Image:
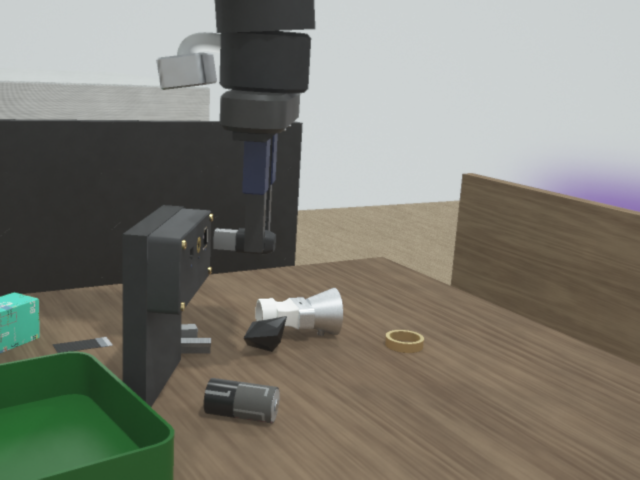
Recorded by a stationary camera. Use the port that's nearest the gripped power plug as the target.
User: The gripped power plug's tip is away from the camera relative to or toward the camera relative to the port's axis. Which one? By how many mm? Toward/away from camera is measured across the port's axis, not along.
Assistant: Can't tell exactly from this view: probably between 3.0 mm toward and 14.0 mm away. A closer look or another angle would help.
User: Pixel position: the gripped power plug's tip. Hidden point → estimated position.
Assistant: [215, 238]
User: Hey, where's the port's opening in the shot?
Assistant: [205, 237]
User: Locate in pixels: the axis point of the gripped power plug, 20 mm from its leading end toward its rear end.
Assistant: [240, 240]
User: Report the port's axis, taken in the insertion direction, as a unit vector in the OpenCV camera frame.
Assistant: [-1.00, -0.07, 0.05]
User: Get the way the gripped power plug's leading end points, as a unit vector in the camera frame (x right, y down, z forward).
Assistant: [-1.00, -0.07, 0.05]
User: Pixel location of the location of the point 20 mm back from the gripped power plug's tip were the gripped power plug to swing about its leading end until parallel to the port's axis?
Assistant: [240, 240]
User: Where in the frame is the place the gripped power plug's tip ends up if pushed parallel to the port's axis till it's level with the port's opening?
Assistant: [205, 237]
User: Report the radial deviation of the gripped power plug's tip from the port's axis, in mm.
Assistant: 0.0 mm
